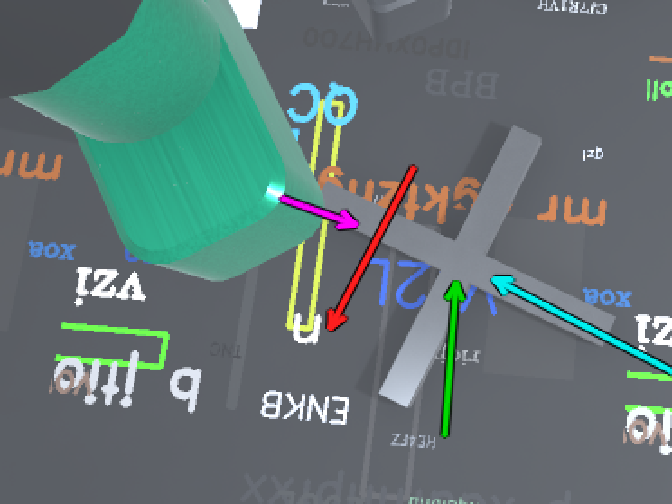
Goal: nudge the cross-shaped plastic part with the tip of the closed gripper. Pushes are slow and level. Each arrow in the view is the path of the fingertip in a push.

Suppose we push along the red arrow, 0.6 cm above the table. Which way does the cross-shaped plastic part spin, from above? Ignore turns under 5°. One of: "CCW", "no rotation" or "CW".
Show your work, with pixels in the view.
The push goes from [413, 168] to [330, 327].
In the view, it goes mostly down.
The center of mass is at [463, 263].
The push's line passes left of the center of mass.
Pushing down, left of the center of mass, turns it counterclockwise.
Answer: CCW
